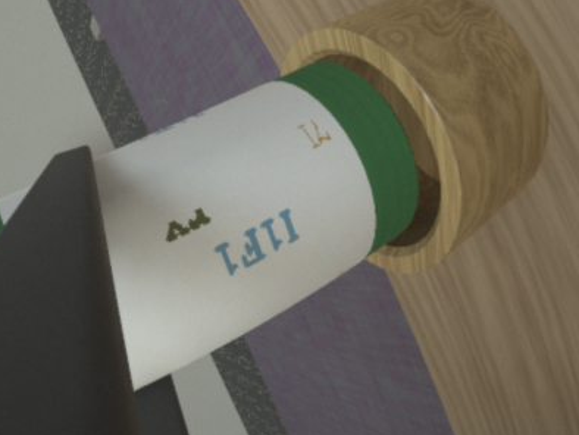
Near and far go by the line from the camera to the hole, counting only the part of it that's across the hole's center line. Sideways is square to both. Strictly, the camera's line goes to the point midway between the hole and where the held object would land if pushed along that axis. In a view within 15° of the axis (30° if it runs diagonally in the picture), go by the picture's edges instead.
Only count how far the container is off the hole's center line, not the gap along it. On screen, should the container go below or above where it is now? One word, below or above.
below
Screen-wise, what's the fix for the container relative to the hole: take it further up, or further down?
Take it further down on the screen.
